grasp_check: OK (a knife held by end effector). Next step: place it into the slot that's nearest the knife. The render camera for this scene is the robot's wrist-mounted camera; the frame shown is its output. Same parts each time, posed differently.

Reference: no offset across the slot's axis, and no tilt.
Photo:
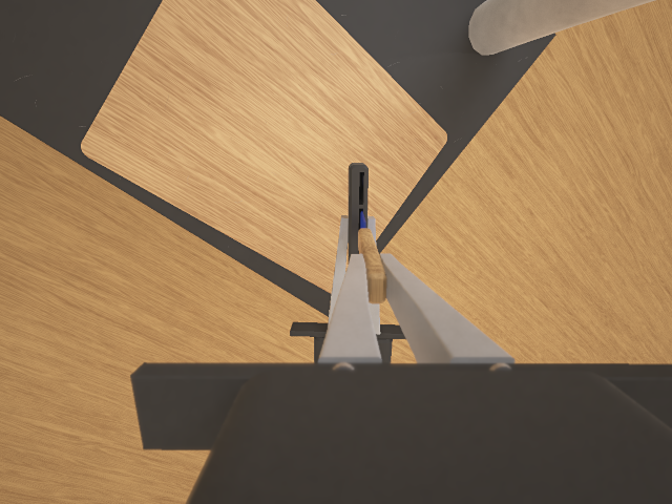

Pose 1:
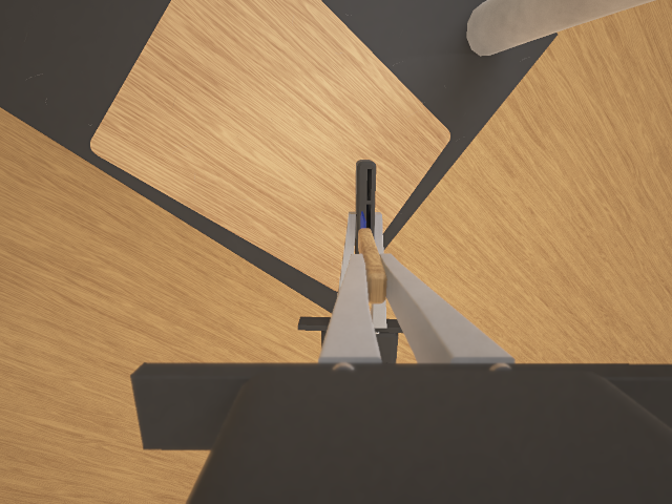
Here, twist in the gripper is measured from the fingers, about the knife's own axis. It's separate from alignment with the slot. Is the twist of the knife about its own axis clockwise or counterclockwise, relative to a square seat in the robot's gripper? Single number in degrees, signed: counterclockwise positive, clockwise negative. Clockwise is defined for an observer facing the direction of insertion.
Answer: -1
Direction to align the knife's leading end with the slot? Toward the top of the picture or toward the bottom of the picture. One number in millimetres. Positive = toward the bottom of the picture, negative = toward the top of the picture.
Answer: -2.3
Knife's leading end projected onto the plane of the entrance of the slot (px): [360, 221]

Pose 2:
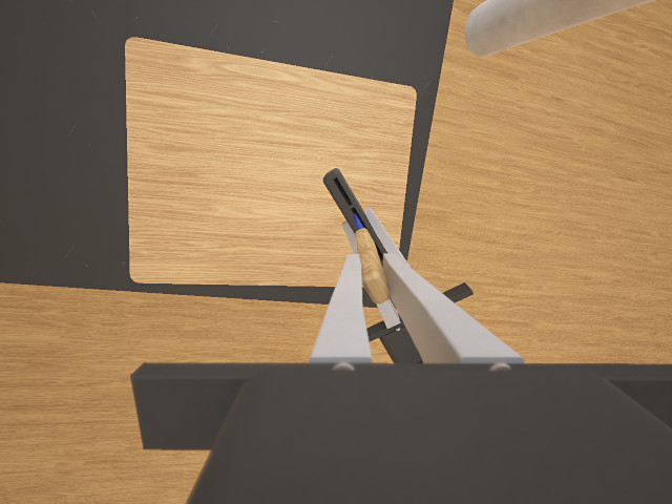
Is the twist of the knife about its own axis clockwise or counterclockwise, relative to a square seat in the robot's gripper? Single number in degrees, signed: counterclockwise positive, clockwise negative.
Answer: +31
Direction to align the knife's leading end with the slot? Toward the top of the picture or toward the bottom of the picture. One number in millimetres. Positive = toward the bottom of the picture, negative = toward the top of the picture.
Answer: -0.6
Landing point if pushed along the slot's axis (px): [360, 221]
